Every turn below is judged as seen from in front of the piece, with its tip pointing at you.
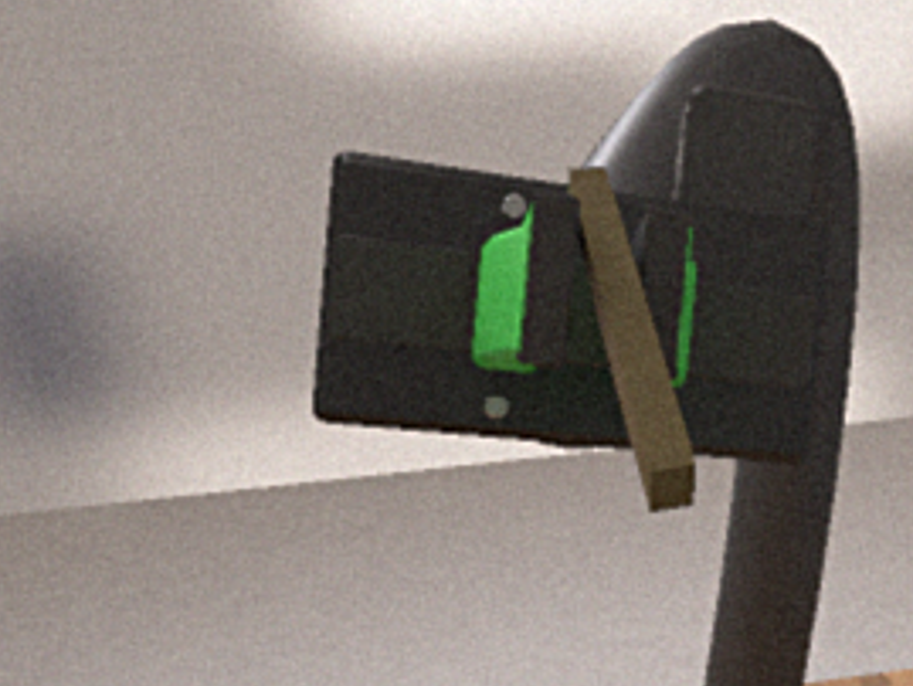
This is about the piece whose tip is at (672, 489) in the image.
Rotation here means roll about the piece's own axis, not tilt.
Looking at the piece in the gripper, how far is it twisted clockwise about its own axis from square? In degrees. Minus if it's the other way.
-8

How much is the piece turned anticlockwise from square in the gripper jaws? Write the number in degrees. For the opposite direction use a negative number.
+8

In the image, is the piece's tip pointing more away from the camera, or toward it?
toward
